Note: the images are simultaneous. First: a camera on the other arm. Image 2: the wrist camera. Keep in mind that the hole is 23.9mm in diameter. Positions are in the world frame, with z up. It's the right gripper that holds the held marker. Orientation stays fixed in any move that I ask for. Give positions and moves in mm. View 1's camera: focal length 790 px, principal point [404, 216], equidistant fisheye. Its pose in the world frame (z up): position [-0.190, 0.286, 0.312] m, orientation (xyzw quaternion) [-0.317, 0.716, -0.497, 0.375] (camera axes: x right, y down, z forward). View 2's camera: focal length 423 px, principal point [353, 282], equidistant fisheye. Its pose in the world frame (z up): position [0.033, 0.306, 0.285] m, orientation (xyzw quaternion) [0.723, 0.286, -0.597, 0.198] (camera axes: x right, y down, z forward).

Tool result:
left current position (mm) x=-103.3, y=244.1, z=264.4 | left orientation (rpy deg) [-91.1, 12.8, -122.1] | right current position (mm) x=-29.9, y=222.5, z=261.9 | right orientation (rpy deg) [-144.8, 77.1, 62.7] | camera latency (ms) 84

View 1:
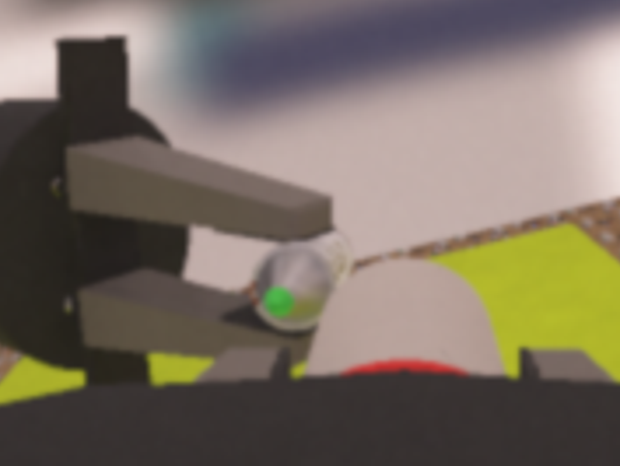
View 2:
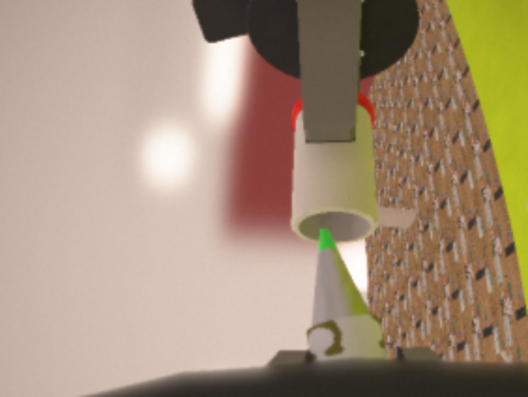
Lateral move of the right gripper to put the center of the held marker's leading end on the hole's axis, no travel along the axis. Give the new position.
x=-41.7, y=203.7, z=254.9
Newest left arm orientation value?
[-91.1, 12.8, -122.1]
